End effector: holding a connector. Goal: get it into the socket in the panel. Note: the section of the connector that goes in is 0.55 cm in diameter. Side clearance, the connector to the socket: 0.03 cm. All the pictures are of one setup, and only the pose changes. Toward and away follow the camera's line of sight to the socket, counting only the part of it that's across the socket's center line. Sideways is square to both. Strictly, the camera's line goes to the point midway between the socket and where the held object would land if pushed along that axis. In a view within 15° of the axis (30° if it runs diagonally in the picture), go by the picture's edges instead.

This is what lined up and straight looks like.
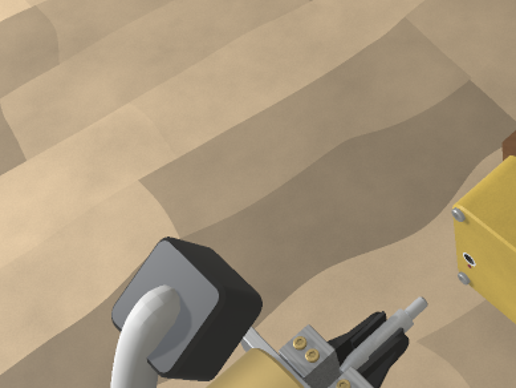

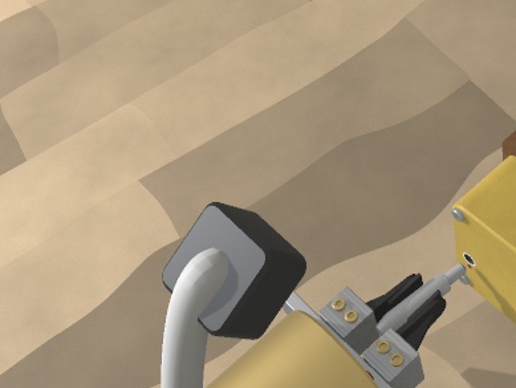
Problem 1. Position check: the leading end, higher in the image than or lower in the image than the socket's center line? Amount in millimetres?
Lower, 0.8 mm
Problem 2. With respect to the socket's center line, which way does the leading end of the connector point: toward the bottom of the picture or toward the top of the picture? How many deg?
Down, 5°
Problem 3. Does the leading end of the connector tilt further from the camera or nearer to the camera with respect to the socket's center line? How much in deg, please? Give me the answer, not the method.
Nearer, 4°
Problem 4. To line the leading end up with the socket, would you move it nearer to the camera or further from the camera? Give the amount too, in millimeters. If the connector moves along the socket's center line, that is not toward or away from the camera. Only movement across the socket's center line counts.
Nearer, 1.8 mm

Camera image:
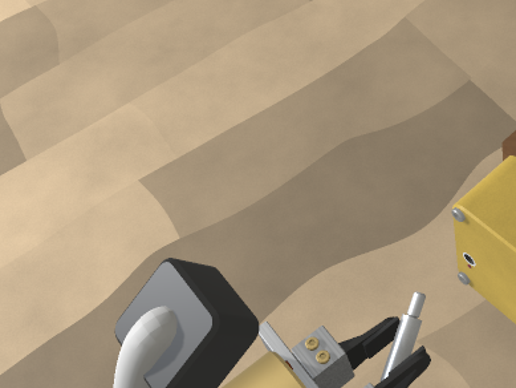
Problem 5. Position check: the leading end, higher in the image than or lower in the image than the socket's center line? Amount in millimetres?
Higher, 3.6 mm
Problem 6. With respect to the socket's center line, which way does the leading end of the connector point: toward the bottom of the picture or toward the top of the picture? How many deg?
Up, 29°
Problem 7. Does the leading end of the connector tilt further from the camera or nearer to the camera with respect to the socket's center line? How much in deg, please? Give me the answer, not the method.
Nearer, 17°
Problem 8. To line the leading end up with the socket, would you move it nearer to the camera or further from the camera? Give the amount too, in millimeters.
Nearer, 1.4 mm

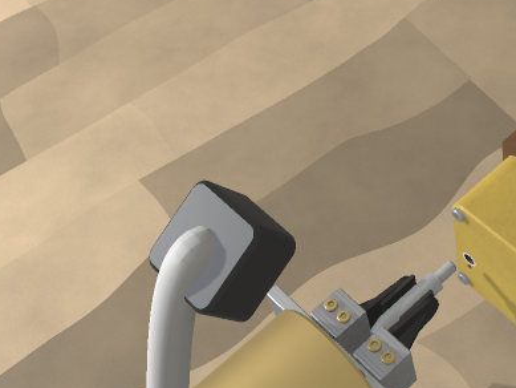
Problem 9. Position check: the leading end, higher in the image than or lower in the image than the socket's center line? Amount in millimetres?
Higher, 2.9 mm
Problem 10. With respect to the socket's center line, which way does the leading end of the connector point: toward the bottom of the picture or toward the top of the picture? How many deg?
0°
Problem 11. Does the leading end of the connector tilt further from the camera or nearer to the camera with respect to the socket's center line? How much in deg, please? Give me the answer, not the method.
0°
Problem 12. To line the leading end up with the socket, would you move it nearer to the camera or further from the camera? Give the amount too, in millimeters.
Further, 2.6 mm

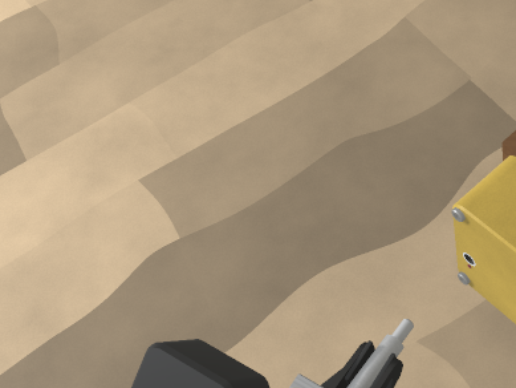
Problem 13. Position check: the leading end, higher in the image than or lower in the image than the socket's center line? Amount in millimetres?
Lower, 2.4 mm
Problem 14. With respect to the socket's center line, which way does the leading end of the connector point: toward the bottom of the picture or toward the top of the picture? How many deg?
Up, 10°
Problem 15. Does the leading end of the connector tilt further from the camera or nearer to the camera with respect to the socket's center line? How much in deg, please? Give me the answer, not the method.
Further, 5°
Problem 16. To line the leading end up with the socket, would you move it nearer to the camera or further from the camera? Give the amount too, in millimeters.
Further, 1.2 mm

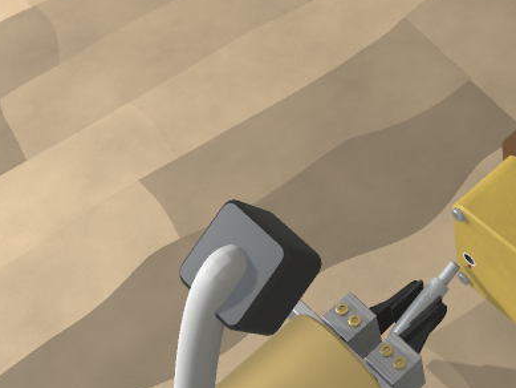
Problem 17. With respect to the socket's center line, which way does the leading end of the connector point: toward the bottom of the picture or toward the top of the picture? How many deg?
Up, 9°
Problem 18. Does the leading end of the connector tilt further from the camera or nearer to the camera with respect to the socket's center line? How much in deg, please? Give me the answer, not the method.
Nearer, 10°
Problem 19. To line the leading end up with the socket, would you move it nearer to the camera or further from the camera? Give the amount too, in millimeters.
Nearer, 9.6 mm

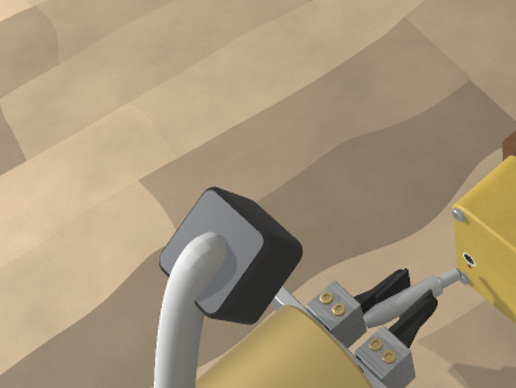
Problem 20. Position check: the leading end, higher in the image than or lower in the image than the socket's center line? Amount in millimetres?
Lower, 1.5 mm
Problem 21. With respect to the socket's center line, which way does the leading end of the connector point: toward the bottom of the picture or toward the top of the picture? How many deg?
Down, 14°
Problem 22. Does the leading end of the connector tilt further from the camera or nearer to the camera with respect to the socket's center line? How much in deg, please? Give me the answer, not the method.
Nearer, 7°
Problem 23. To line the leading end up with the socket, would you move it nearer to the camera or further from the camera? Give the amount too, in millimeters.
Nearer, 4.1 mm

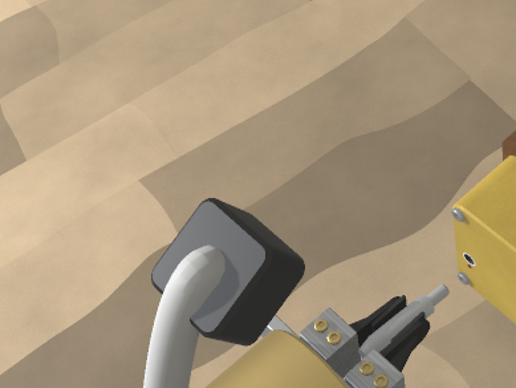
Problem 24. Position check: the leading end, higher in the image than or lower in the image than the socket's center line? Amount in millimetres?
Lower, 2.5 mm
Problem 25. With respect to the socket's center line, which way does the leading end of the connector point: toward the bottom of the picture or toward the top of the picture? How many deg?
Down, 3°
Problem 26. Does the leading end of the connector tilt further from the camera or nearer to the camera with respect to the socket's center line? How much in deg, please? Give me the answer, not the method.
Further, 5°
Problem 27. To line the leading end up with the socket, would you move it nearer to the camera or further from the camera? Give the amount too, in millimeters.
Further, 5.5 mm
